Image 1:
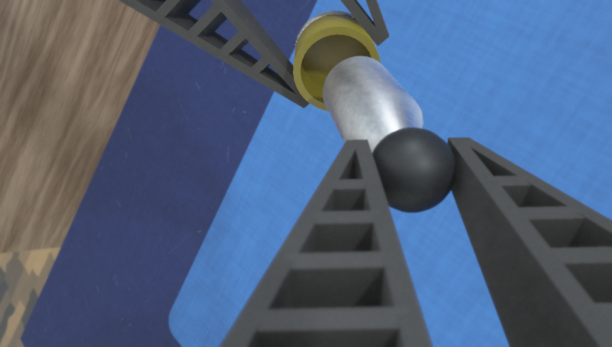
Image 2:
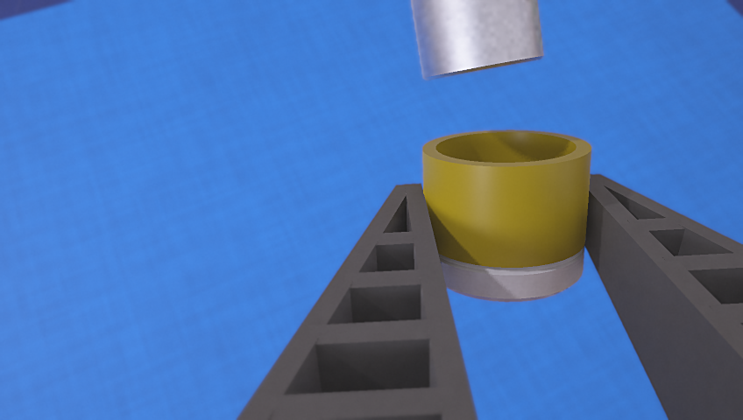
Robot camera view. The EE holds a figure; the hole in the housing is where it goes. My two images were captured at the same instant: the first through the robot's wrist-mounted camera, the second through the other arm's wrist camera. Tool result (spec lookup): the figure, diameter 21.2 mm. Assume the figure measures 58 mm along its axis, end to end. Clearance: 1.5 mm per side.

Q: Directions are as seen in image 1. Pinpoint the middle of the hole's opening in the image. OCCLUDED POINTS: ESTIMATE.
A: (336,71)

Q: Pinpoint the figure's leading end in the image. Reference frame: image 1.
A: (356,89)

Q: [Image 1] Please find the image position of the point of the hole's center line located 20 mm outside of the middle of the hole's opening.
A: (340,93)

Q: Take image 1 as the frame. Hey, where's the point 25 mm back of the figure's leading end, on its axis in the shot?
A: (380,124)

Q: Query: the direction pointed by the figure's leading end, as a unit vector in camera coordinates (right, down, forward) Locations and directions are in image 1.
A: [-0.17, -0.52, 0.84]

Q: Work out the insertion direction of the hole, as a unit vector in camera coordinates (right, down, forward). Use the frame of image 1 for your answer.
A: [0.01, -0.52, 0.86]

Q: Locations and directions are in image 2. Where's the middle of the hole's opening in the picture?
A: (504,145)

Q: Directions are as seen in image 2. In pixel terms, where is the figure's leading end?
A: (482,70)

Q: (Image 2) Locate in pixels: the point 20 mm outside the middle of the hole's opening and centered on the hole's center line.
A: (506,27)

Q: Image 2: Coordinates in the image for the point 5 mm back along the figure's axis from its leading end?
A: (478,41)

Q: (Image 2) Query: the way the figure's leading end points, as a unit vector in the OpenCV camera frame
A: [0.18, 0.97, 0.19]

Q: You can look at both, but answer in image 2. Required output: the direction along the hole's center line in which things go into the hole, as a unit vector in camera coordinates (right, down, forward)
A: [0.05, 0.95, 0.32]

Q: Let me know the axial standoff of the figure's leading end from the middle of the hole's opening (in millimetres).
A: 13

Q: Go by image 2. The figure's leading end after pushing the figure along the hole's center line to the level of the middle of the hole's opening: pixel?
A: (481,141)

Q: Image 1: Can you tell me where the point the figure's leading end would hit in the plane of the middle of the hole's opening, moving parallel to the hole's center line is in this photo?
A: (352,75)

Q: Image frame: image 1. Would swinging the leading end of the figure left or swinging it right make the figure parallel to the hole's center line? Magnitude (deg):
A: 10° right

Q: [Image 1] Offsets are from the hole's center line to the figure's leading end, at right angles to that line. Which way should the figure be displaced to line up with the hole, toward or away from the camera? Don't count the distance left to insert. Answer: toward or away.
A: toward

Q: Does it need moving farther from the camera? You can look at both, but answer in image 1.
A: No.

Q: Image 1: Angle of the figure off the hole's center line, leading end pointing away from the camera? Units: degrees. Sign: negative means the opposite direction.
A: -3

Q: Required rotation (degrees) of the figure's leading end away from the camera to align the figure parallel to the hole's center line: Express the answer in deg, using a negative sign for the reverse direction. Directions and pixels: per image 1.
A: 3

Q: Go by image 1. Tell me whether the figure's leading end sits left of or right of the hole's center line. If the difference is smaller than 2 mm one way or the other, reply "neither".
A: Right

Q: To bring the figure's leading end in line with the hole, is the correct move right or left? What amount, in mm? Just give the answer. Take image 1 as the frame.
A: 5 mm left

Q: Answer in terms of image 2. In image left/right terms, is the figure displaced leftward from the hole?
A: Yes

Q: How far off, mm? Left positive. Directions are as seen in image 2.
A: 4 mm
